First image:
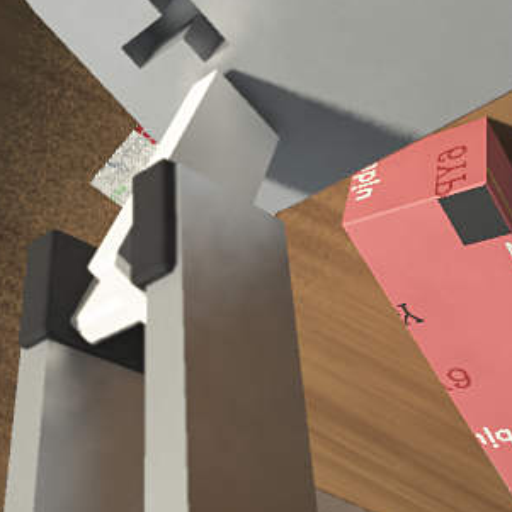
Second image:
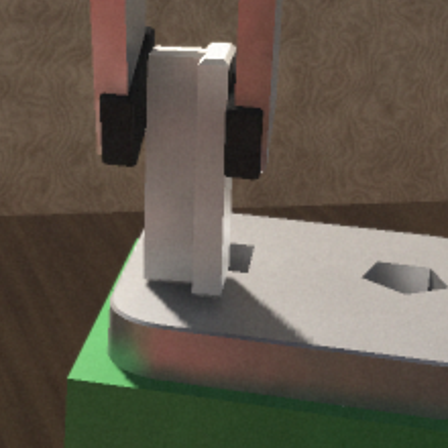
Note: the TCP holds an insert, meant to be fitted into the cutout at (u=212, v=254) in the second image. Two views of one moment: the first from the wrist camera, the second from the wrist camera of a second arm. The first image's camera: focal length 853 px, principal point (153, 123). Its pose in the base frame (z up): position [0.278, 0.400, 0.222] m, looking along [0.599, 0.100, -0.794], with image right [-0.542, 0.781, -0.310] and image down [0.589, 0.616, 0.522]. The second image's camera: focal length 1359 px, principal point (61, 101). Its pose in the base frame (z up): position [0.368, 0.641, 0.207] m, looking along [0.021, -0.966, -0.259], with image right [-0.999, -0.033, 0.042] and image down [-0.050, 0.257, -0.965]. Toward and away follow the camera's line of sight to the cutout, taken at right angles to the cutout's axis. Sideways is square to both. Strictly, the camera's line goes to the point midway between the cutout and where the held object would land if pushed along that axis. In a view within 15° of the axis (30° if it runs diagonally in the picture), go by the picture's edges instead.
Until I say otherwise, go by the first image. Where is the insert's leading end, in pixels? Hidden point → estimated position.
(216, 122)

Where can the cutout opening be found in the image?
(162, 33)

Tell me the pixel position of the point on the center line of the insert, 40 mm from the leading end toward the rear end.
(120, 311)

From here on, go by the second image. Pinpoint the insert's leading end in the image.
(184, 281)

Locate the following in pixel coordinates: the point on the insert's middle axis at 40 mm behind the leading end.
(190, 57)

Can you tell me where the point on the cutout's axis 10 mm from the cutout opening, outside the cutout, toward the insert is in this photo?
(216, 203)

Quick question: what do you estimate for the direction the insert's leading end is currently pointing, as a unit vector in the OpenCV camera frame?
[0.00, 0.97, 0.26]

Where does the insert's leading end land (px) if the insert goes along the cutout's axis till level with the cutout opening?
(184, 283)

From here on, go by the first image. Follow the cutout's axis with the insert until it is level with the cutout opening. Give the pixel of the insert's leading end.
(217, 120)

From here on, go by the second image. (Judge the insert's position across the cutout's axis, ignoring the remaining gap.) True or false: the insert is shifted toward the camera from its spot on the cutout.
True

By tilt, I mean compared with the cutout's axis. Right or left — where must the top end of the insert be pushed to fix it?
It must be pushed to the right.
